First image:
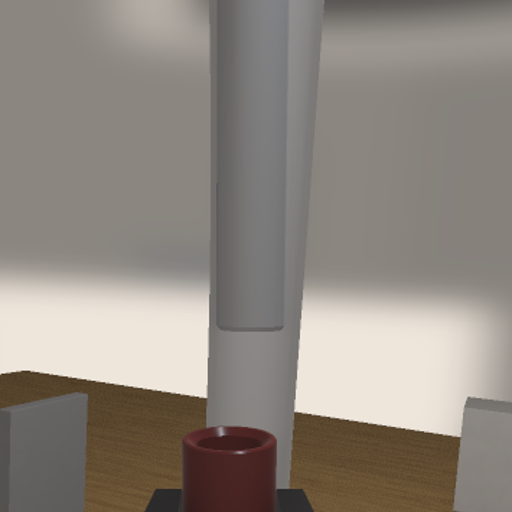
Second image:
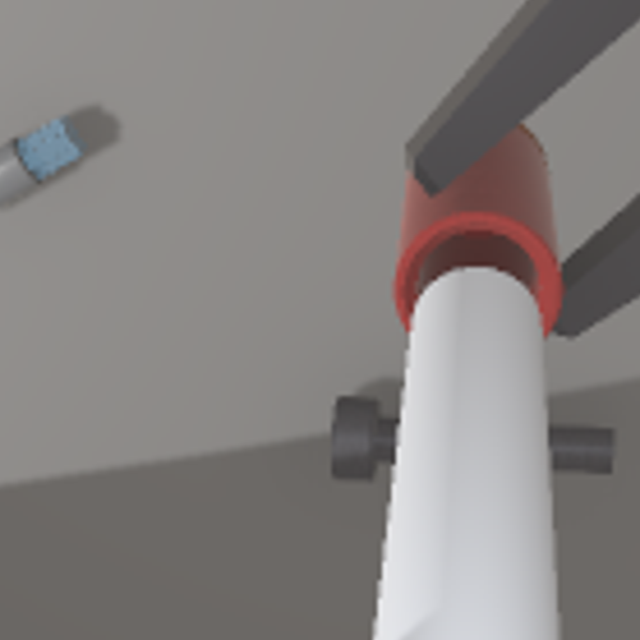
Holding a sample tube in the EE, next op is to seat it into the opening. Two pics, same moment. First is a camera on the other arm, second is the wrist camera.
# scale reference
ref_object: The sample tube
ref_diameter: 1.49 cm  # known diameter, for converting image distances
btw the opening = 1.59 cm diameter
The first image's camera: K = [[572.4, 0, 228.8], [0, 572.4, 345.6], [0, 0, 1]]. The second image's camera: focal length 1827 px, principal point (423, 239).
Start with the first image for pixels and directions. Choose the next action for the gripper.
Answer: Shift the sample tube 4.7 mm left and 3.4 mm away from the camera. Then slide it straight in.
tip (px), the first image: (250, 329)
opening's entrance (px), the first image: (229, 437)
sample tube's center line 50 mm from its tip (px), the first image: (252, 91)
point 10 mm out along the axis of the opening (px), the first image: (229, 395)
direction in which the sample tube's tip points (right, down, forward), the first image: [0.00, 0.99, 0.11]
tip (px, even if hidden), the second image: (476, 324)
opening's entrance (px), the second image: (478, 292)
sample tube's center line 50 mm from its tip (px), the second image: (470, 538)
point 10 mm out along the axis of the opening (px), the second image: (478, 321)
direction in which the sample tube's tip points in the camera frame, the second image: [0.04, -0.34, 0.94]
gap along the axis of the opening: 25.4 mm
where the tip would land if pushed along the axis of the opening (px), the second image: (476, 250)
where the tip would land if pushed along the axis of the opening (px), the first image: (249, 442)
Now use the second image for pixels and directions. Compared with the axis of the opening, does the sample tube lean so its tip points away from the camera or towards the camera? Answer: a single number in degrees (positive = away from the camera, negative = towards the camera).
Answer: 0
